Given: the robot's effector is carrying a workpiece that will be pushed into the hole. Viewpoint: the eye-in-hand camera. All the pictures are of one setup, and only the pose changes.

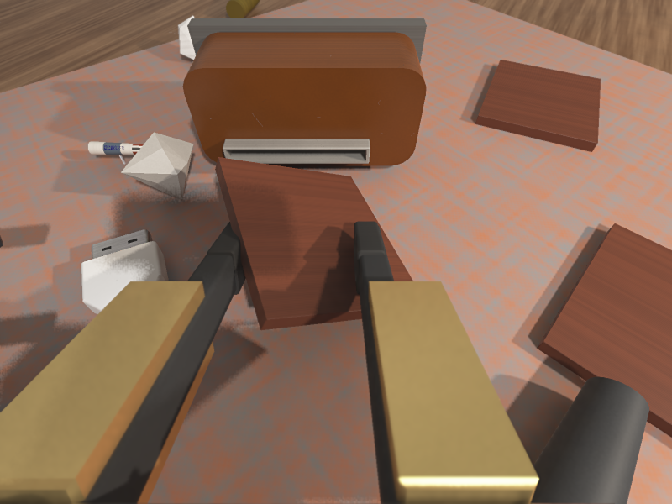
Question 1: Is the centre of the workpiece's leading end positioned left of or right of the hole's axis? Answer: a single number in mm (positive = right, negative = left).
-3
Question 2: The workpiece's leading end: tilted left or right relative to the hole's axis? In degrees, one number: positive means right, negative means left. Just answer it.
-21
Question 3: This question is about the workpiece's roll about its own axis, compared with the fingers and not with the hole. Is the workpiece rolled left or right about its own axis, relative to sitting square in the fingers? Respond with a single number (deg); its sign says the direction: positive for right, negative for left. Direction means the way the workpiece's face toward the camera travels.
26
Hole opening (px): x=297, y=156
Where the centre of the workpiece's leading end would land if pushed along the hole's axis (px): x=291, y=156
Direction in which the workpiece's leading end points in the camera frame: [-0.36, -0.74, 0.56]

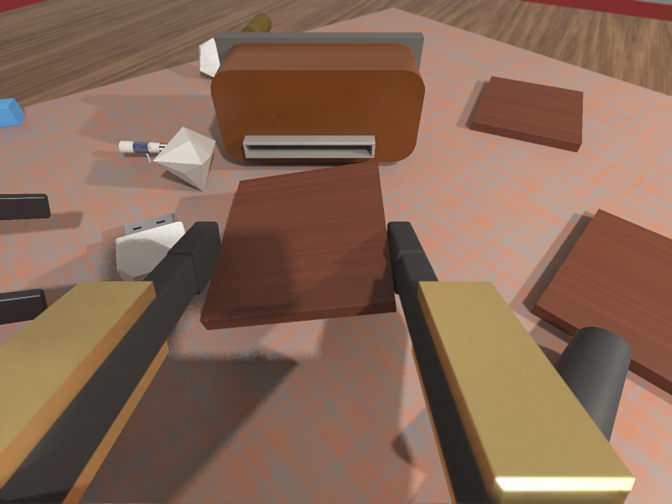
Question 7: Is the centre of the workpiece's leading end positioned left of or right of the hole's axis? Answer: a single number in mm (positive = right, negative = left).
1
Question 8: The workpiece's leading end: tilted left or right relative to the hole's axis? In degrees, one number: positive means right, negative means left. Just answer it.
0
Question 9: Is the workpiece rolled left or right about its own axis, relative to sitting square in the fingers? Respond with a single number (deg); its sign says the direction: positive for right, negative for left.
-10
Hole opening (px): x=309, y=150
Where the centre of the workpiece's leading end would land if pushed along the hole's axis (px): x=311, y=143
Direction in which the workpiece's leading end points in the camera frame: [0.00, -0.73, 0.68]

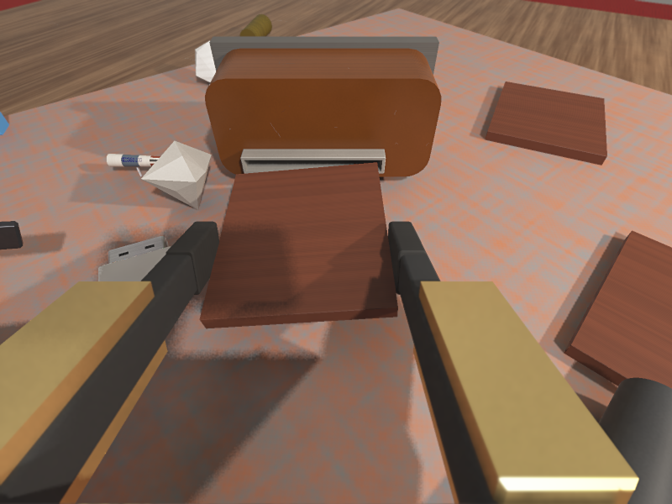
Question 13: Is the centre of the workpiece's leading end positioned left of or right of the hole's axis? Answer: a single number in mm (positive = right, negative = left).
-3
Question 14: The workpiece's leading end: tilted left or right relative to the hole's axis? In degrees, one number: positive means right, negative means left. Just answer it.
-1
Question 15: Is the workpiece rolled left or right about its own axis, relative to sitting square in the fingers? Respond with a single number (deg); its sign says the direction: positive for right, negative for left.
-5
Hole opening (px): x=313, y=165
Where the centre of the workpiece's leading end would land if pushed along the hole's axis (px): x=307, y=164
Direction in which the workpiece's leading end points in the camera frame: [-0.02, -0.75, 0.66]

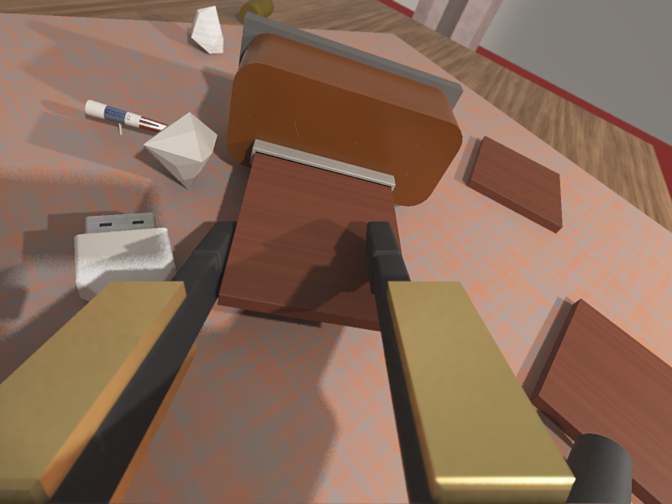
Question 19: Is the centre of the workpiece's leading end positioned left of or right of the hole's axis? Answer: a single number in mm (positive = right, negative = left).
0
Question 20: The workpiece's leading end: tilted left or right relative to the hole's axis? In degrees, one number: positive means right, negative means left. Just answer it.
0
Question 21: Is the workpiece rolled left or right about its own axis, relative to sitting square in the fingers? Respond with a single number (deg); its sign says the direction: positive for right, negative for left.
18
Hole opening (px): x=324, y=175
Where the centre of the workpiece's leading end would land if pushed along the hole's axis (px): x=324, y=174
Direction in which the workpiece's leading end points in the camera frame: [0.00, -0.73, 0.68]

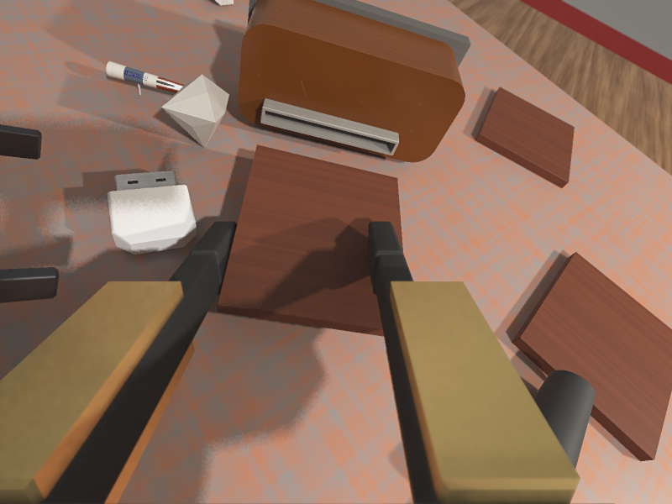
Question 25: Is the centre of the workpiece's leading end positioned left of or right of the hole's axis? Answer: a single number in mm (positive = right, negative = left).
0
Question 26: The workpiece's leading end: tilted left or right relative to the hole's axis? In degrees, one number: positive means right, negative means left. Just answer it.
0
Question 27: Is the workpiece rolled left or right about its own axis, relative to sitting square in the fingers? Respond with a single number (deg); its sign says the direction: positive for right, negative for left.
15
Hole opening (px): x=331, y=133
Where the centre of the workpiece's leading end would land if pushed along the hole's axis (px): x=330, y=133
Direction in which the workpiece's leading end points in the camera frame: [0.04, -0.81, 0.58]
